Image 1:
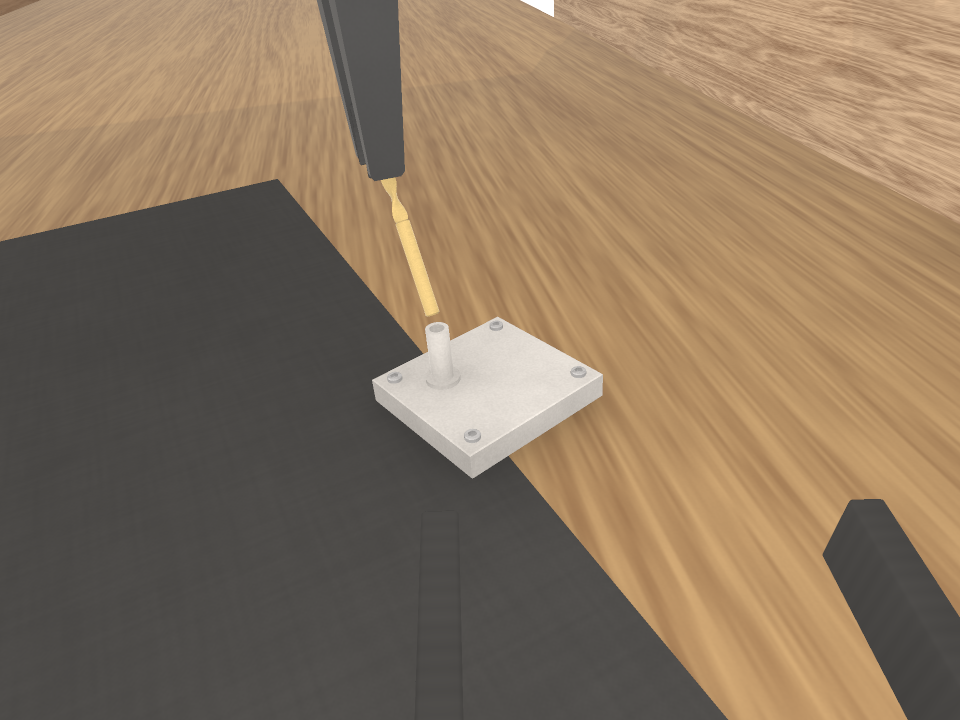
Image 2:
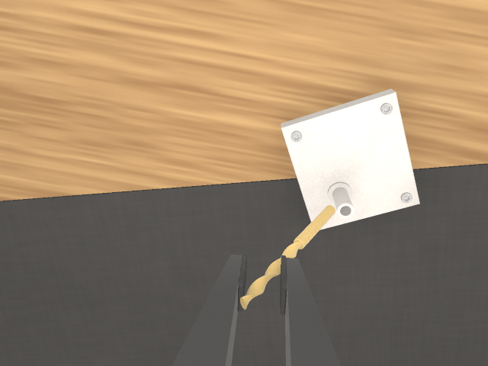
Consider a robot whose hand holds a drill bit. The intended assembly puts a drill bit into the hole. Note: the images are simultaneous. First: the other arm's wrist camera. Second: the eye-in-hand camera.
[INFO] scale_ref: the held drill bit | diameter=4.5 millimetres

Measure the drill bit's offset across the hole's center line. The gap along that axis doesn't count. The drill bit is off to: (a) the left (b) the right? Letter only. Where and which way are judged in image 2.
a
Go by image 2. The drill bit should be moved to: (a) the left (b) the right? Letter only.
b
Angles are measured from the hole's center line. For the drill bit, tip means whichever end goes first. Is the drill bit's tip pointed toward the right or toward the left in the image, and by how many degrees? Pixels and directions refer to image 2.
Toward the right, 29°
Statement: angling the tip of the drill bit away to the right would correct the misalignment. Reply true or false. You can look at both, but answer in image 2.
false
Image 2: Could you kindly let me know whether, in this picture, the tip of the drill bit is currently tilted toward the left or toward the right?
The tip is tilted toward the right.
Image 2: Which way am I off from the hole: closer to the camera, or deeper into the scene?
Closer to the camera.
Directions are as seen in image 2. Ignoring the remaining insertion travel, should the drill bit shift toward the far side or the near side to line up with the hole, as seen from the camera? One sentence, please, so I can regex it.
It should shift toward the far side.
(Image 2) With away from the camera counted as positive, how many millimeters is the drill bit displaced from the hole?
-3.0 mm
